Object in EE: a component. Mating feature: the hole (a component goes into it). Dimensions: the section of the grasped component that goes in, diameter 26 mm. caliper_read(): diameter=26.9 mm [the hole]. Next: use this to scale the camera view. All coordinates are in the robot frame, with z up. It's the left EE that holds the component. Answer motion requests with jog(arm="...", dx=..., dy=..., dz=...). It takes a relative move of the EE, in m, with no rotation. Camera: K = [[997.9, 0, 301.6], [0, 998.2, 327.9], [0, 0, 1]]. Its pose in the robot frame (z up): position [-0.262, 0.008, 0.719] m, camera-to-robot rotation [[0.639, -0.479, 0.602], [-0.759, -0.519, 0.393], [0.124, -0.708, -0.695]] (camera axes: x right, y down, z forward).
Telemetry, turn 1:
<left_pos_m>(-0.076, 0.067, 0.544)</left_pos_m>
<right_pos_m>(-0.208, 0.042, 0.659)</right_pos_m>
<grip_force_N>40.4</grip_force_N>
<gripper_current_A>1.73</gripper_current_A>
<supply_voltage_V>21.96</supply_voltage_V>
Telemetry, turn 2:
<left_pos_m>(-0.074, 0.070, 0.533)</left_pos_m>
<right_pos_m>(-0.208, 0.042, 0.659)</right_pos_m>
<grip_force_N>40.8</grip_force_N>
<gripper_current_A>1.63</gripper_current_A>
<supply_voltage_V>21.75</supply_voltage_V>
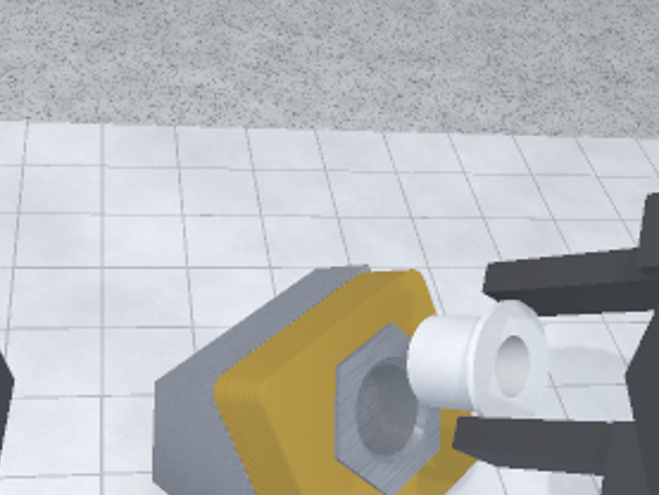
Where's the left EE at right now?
(-0.074, 0.070, 0.533)
